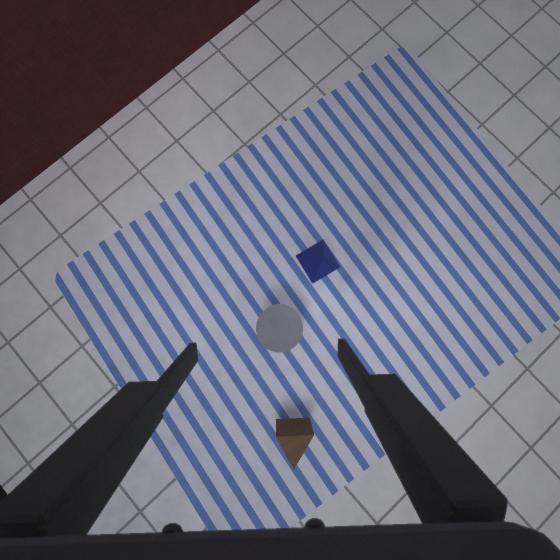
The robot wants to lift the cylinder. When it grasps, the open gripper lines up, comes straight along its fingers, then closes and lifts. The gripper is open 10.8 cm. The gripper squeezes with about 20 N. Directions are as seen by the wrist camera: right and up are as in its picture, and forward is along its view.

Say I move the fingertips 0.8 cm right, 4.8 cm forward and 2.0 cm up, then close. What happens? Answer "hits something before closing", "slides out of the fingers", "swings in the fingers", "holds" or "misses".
holds
